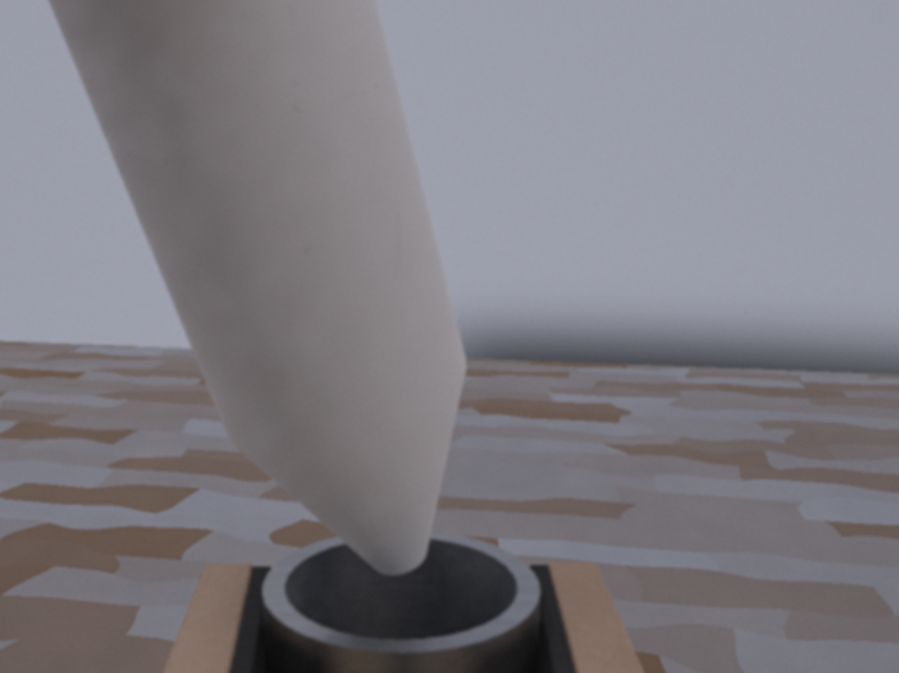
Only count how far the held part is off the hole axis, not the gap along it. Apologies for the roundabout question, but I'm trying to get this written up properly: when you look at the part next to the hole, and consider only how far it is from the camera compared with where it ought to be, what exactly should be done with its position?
Move it closer to the camera
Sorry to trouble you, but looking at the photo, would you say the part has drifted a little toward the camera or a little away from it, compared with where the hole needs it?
away
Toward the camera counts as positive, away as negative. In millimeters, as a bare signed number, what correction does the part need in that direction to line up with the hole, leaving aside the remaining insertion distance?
2
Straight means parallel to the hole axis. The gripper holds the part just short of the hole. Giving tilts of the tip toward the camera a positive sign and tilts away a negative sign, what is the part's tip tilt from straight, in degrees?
-16°
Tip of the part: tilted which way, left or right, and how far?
14° to the right
